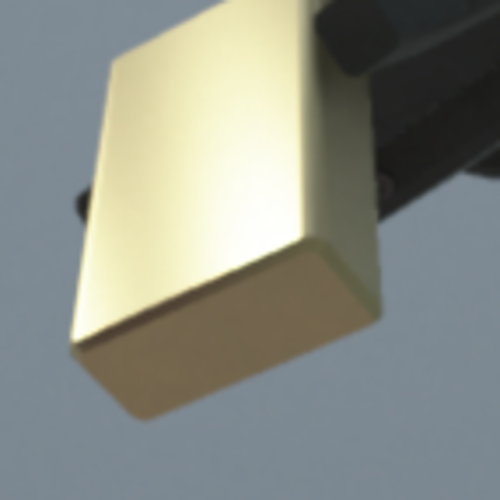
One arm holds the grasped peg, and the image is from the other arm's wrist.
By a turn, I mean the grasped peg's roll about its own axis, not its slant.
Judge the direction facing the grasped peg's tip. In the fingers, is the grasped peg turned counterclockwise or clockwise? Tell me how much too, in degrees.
clockwise, 11°
